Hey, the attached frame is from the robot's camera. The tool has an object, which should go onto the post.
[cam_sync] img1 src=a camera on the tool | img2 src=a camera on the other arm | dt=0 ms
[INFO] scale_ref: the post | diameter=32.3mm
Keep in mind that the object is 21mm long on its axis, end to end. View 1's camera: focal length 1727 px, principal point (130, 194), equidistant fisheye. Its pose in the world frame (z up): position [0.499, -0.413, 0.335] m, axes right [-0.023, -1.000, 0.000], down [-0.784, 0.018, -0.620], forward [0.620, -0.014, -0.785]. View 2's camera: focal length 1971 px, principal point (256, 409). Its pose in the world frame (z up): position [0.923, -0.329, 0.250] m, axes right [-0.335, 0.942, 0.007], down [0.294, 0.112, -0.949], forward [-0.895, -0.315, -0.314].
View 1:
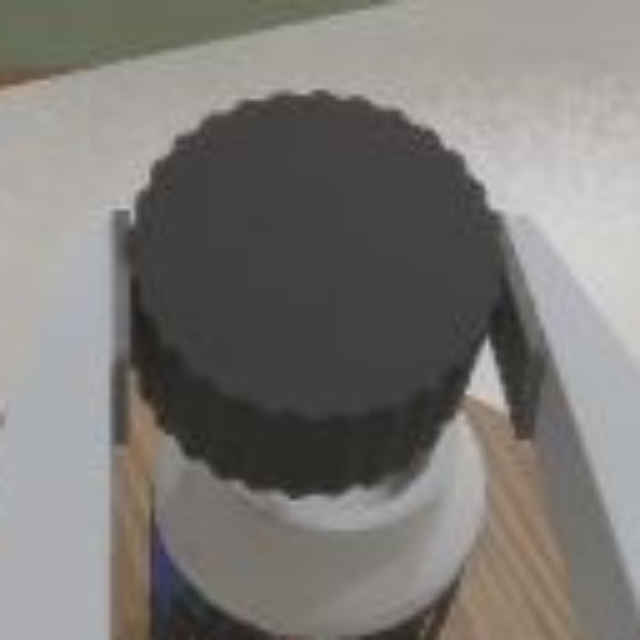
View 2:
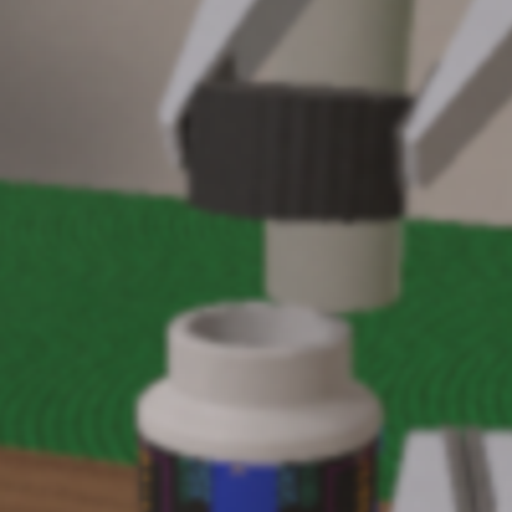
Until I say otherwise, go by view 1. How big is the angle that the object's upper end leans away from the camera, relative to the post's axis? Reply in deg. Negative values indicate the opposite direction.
-6
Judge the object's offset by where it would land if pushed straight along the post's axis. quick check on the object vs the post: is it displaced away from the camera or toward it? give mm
toward the camera, 3 mm
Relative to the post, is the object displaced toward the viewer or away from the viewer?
Toward the viewer
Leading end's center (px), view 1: (301, 339)
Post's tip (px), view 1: (331, 417)
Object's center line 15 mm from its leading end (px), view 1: (313, 272)
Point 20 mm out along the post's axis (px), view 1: (348, 326)
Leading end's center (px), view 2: (295, 209)
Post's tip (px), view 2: (260, 326)
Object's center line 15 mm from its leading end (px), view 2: (300, 122)
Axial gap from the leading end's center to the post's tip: 21 mm
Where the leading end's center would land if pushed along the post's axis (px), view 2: (294, 326)
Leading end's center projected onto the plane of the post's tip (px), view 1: (287, 435)
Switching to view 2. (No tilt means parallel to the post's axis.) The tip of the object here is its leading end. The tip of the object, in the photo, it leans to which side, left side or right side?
left
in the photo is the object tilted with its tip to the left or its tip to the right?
left
